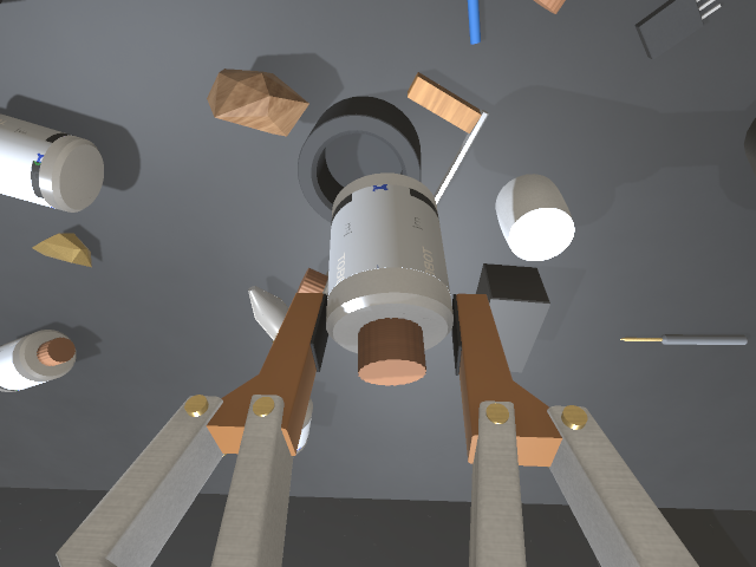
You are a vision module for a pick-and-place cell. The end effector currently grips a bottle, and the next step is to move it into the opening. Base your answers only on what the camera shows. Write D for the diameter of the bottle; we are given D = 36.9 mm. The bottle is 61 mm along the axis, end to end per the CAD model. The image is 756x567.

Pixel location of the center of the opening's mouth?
(358, 178)

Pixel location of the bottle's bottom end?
(384, 210)

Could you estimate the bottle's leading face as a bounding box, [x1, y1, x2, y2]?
[338, 173, 430, 240]

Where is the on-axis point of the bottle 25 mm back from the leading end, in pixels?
(387, 266)

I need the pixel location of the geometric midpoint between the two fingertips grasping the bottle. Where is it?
(389, 308)

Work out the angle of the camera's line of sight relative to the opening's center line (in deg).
26°

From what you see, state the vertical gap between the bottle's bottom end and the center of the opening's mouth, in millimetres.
39.6 mm

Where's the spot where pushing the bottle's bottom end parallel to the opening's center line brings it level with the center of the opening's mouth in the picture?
(390, 165)

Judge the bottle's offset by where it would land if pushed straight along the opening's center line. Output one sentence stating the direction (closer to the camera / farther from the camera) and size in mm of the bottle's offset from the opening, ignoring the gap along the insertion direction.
The bottle is 9.6 mm closer to the camera.

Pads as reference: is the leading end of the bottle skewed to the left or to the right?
Left

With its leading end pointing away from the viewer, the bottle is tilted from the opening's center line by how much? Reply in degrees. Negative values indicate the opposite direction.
-15

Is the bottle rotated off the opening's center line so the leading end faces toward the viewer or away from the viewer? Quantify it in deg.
Toward, 15°

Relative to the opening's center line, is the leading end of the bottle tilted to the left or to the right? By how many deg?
Left, 9°

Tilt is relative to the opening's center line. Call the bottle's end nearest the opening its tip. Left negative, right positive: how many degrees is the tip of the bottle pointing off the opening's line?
-9°

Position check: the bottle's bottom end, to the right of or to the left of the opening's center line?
Right

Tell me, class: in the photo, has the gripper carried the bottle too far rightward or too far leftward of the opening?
It has carried it too far rightward.
